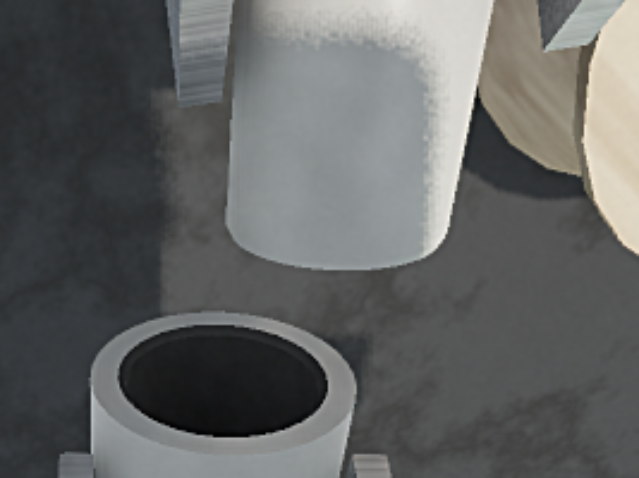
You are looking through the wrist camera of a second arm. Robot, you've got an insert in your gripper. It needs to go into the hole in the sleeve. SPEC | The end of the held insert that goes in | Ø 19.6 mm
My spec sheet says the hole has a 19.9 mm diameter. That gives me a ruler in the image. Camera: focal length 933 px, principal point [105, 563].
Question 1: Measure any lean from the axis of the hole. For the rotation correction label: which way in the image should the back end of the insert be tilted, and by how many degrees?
Right, 2°
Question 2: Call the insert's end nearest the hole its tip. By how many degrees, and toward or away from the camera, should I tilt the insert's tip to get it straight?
5 degrees, away from the camera.
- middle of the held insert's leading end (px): [333, 232]
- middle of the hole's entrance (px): [222, 376]
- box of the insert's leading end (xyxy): [230, 200, 438, 270]
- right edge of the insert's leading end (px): [438, 236]
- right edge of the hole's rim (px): [319, 386]
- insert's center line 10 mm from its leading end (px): [348, 114]
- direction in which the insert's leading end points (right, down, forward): [0.02, 0.79, 0.62]
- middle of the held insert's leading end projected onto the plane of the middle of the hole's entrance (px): [308, 378]
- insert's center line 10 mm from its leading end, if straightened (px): [352, 117]
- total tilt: 5°
